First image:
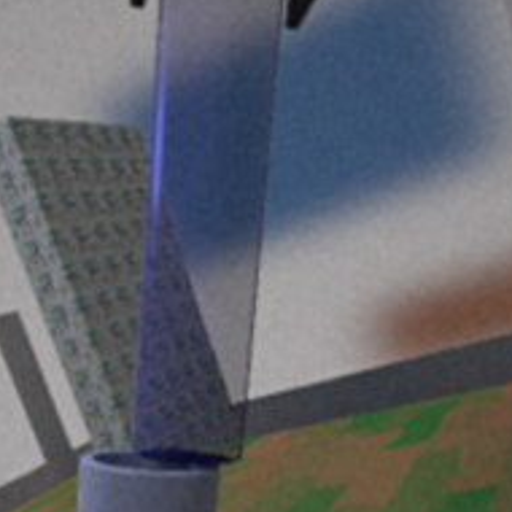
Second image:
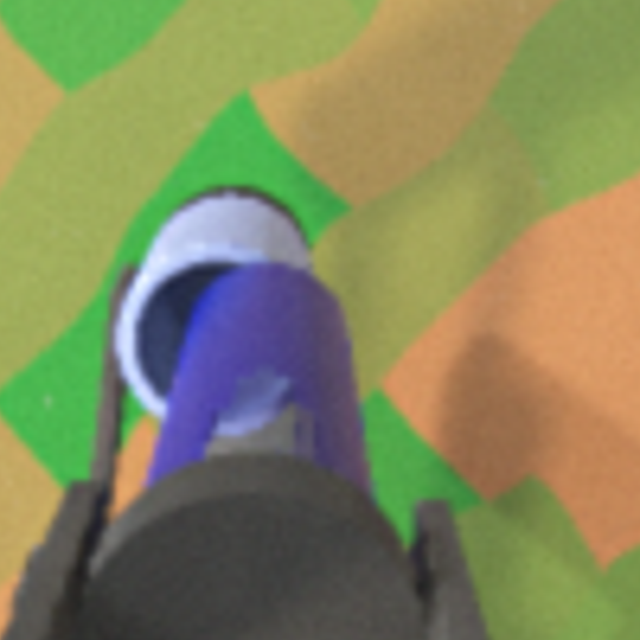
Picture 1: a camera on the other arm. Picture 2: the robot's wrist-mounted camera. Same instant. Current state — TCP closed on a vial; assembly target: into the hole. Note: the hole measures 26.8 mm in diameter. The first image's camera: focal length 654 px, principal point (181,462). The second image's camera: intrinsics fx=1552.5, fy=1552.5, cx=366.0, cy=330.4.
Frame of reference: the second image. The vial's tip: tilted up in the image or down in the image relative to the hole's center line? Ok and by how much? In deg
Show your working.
Tip at (269,339)
50 mm back along its center line: (263,429)
If it were straight, that would be at (263,429)
The difference has a component of 0.7 px down in the image
At about 7.54 px/mm, that's 0.7 / 7.54 = 0.1 mm
Its rear end leans asin(0.1 / 50) = 0° that way
Answer: 0 degrees
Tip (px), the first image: (186,456)
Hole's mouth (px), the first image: (151,460)
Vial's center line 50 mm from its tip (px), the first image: (203,229)
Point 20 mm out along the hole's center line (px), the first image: (156,371)
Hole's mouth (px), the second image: (217,342)
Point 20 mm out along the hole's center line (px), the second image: (211,373)
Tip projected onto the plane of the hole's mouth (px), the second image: (269,337)
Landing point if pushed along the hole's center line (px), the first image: (186,461)

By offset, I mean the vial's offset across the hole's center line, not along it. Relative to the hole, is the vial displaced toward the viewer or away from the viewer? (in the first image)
Away from the viewer

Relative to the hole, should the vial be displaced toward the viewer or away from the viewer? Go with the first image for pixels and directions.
Toward the viewer

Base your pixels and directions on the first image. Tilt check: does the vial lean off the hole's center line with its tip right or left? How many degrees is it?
0 degrees
